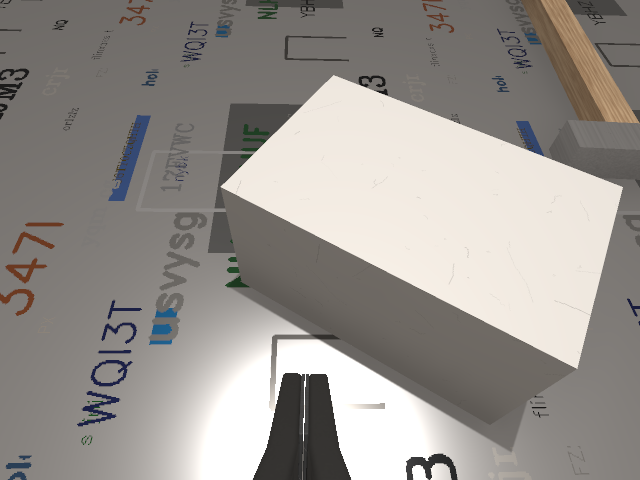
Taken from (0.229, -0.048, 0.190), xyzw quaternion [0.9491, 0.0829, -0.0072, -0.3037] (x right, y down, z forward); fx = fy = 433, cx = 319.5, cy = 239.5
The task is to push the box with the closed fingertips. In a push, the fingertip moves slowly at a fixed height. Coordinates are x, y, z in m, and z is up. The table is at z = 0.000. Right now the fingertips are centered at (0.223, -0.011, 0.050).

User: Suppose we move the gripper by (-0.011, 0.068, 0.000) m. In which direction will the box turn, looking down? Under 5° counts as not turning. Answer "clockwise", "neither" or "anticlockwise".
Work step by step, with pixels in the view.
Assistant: The push goes from (304, 399) to (308, 225).
In the view, it goes mostly up.
The center of mass is at (407, 240). Projected to the push's height, it's at (414, 220).
The push's line passes left of the center of mass.
Pushing up, left of the center of mass, turns it clockwise.
Answer: clockwise

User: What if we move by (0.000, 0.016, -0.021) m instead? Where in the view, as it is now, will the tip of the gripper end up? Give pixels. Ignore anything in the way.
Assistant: (311, 372)

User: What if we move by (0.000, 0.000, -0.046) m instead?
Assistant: (303, 431)
